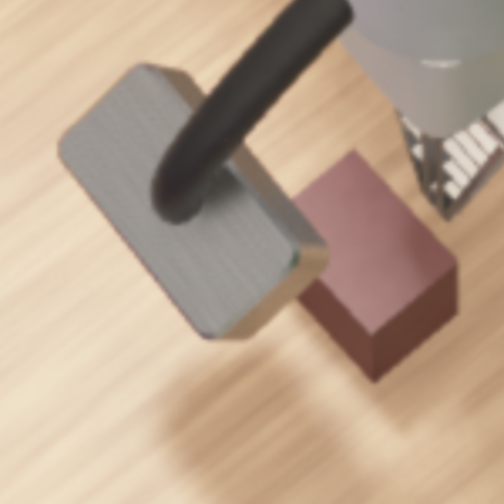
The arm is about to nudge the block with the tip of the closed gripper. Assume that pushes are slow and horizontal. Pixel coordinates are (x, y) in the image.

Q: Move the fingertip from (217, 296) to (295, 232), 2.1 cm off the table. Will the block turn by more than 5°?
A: Yes.
